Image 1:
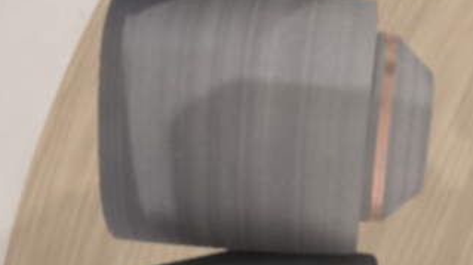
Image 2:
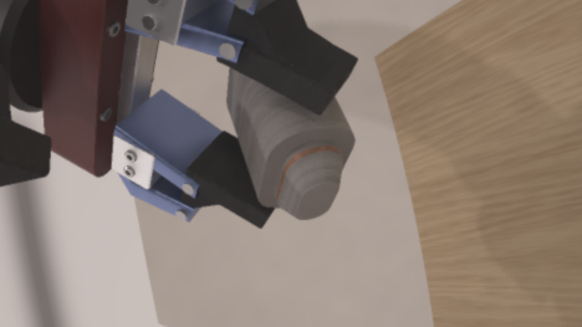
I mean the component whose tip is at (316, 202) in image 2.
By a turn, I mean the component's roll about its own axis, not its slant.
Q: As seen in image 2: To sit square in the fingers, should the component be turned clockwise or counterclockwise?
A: clockwise
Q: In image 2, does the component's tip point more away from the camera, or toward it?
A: toward
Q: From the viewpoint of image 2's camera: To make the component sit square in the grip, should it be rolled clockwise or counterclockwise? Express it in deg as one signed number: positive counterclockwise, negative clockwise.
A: -12.3
